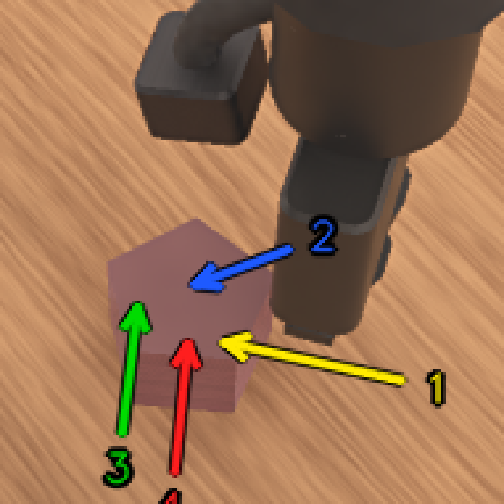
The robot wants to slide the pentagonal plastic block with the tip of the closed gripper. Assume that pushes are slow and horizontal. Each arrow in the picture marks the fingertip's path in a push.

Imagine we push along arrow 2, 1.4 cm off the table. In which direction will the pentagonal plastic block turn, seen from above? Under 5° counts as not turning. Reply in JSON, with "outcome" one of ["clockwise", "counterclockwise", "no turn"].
{"outcome": "counterclockwise"}
